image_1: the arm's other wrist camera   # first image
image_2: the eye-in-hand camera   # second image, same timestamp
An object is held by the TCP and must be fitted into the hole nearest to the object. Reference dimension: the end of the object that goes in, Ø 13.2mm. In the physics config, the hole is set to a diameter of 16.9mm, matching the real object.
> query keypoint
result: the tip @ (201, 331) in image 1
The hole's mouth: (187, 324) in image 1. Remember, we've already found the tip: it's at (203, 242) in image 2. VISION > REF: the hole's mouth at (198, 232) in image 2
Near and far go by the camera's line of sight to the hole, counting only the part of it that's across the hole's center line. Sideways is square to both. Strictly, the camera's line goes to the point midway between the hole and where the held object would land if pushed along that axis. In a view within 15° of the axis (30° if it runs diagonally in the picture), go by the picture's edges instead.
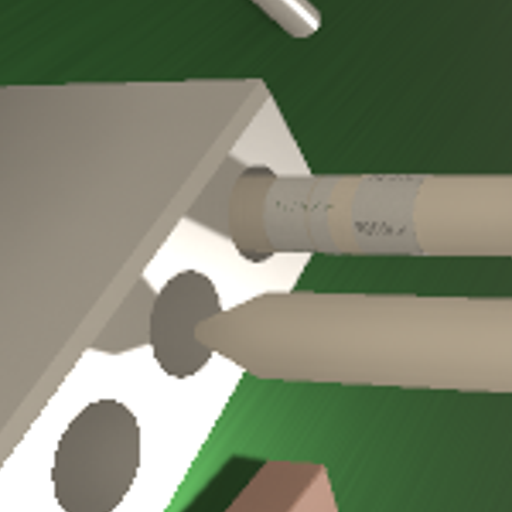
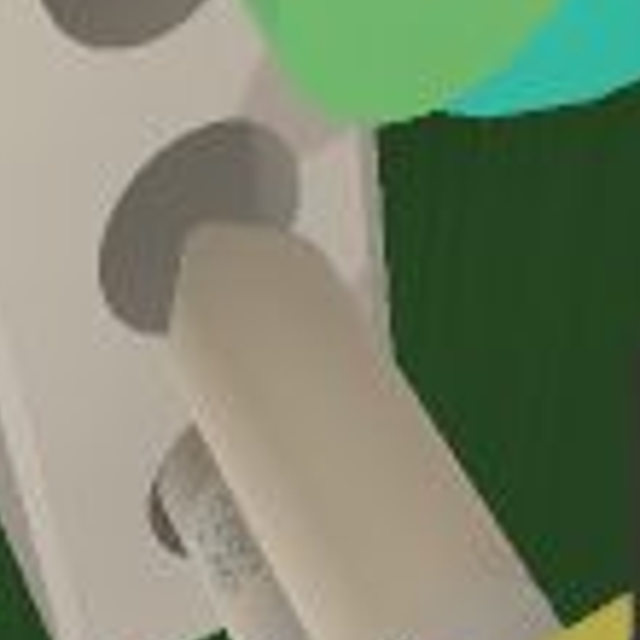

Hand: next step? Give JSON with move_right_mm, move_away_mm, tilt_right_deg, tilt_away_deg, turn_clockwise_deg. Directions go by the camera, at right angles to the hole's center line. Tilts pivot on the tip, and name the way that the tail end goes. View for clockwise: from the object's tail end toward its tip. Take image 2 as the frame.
{"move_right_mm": 0.1, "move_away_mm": 1.1, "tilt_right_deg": 0, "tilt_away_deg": 0, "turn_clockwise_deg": 0}

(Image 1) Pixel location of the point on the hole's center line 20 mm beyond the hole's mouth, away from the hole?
(299, 328)

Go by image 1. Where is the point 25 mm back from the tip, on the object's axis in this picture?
(344, 338)

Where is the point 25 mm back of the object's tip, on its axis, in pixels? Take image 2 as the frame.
(303, 416)

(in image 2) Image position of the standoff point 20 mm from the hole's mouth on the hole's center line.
(277, 366)

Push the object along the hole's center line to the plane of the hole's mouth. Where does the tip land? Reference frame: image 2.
(192, 223)

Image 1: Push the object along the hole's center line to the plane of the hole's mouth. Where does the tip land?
(184, 330)
